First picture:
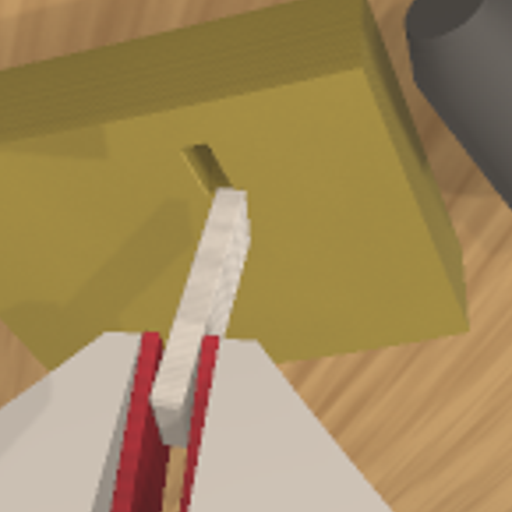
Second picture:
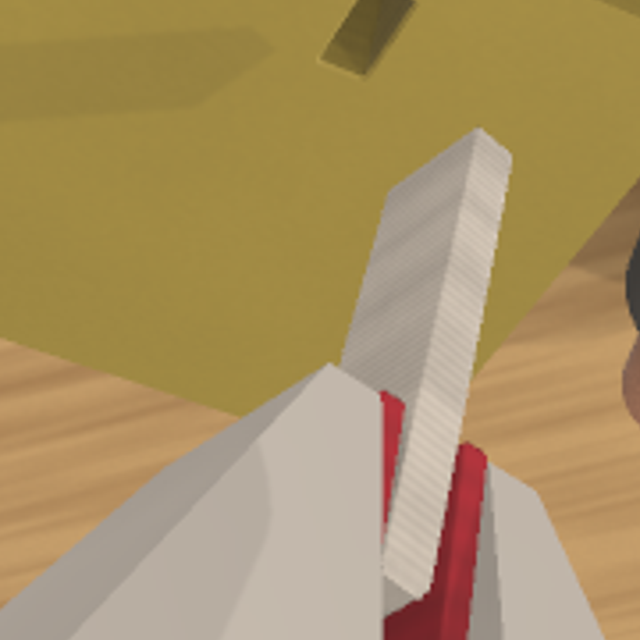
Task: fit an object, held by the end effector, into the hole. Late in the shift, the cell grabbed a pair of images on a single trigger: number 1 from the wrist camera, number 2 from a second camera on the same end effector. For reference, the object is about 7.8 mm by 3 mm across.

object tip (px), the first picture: [234, 212]
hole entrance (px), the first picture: [206, 170]
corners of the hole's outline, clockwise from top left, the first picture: [180, 149], [206, 144], [232, 190], [207, 195]
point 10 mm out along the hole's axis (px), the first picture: [196, 233]
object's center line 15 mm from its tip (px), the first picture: [202, 320]
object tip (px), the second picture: [451, 169]
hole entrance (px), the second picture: [366, 32]
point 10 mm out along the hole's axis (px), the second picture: [337, 154]
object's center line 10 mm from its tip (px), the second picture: [419, 302]
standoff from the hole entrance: 10.9 mm
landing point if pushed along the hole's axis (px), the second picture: [471, 35]
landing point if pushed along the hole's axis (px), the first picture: [244, 142]
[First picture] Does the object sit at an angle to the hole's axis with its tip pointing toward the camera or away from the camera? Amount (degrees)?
1° away
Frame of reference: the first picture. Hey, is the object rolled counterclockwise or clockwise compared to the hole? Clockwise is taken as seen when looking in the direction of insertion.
clockwise
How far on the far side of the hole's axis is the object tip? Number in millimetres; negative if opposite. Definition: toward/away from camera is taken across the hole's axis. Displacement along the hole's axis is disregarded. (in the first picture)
-5.8
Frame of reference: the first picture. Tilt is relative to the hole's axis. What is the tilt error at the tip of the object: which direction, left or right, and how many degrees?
Right, 7°
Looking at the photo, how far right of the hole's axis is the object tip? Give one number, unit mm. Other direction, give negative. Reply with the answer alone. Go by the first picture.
3.8
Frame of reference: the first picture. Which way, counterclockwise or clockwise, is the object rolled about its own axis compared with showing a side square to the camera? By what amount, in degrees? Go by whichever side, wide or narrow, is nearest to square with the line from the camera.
16° counterclockwise
